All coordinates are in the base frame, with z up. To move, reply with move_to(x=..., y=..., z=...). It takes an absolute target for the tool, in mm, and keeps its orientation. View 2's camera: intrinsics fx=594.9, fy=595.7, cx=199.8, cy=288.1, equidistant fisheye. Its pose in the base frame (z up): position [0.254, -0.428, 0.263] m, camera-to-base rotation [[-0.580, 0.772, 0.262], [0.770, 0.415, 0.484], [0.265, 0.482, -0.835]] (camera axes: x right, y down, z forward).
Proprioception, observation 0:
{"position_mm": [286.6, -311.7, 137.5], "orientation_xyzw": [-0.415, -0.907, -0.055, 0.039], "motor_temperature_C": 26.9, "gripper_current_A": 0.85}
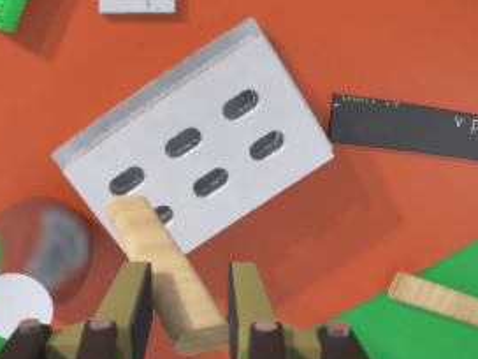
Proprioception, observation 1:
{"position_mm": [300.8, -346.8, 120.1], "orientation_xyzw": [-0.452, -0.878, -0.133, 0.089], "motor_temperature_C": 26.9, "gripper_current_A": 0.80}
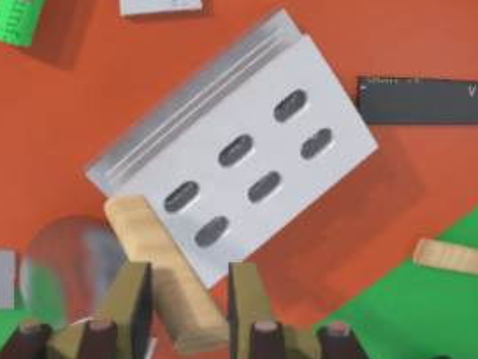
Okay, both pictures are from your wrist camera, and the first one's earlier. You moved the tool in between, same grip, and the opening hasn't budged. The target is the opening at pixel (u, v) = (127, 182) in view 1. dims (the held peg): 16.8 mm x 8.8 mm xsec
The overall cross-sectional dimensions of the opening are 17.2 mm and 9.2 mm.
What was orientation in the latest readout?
[-0.452, -0.878, -0.133, 0.089]
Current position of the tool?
[300.8, -346.8, 120.1]
